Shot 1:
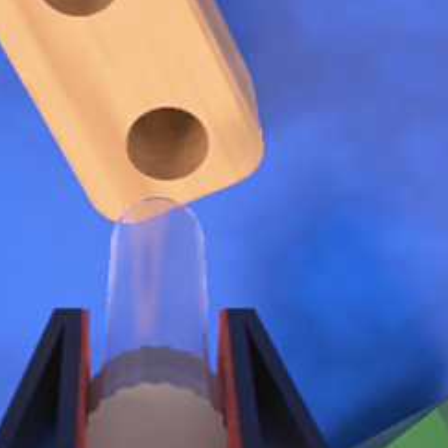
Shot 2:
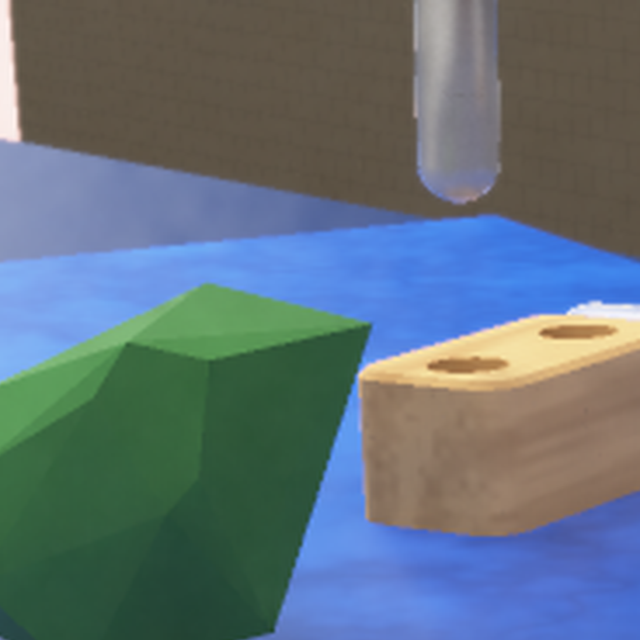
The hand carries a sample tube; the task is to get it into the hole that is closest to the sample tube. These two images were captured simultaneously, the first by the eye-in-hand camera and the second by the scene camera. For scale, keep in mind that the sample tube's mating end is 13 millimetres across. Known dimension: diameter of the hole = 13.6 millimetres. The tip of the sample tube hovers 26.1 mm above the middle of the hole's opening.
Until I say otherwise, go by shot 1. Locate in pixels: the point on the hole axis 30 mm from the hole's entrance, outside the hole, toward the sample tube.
(171, 240)
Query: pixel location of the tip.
(158, 221)
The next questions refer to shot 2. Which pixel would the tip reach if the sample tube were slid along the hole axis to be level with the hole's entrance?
(467, 362)
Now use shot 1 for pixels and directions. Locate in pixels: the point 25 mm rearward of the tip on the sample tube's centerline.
(157, 314)
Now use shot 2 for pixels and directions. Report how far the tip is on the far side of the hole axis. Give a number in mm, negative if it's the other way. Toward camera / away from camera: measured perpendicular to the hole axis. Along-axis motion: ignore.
+2
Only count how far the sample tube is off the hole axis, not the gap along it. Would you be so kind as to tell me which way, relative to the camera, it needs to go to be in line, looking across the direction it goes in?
Toward the camera
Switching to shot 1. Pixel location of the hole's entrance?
(167, 144)
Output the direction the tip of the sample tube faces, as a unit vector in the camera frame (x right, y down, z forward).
[0.03, -0.46, 0.89]
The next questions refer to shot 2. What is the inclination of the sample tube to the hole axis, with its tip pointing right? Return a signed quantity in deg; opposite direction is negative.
-1.3
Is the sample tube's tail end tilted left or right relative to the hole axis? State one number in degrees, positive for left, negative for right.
-1.3
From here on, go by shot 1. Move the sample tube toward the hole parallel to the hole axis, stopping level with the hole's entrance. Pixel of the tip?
(156, 139)
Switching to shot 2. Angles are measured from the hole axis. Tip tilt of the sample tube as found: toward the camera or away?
As found, the tip is tilted 1.8° toward the camera.
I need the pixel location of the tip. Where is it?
(459, 201)
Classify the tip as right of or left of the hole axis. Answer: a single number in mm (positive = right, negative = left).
0
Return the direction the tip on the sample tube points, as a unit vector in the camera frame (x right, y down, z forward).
[0.00, 0.96, 0.27]
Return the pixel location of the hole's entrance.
(467, 365)
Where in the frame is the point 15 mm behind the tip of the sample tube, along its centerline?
(457, 105)
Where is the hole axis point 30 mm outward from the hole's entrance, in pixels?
(459, 178)
